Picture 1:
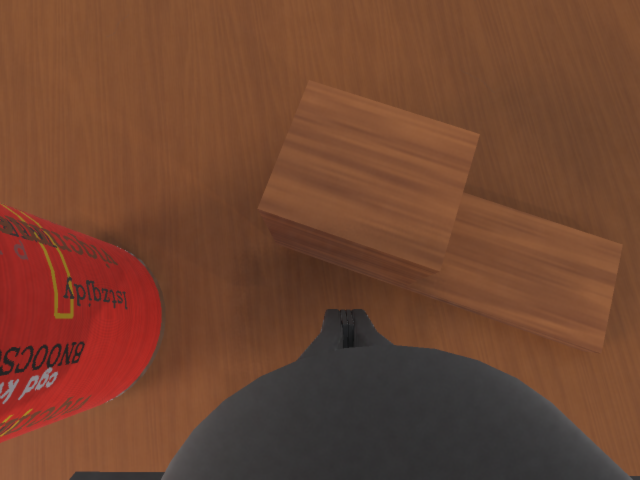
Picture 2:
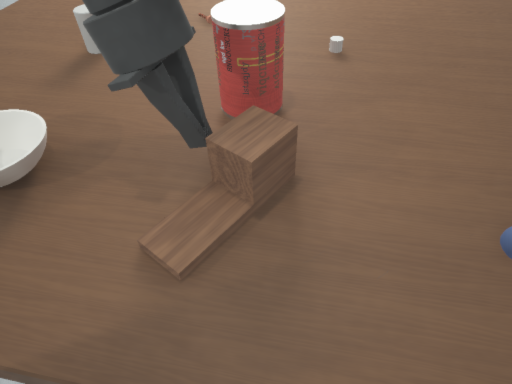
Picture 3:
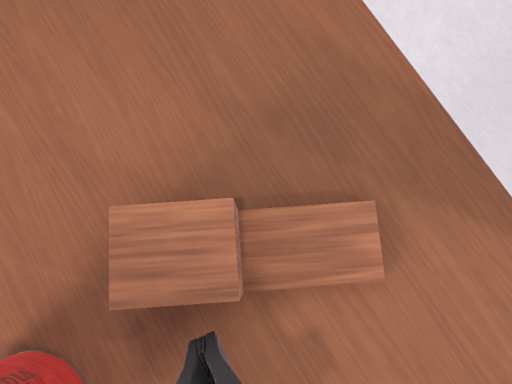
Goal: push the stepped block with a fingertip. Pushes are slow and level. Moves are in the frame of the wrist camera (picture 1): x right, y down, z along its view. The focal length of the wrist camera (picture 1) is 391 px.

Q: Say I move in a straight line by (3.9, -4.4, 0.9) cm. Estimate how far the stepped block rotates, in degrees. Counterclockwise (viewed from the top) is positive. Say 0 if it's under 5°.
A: 30

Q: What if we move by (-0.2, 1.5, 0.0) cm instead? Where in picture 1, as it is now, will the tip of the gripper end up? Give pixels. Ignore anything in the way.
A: (340, 376)

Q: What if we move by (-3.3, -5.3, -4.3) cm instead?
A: (234, 183)

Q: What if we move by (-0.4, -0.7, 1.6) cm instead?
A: (333, 311)

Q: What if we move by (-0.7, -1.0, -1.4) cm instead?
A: (326, 319)

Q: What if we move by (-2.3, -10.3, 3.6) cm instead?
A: (292, 102)

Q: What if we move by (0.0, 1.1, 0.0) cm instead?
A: (344, 367)

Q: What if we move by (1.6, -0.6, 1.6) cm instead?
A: (379, 314)
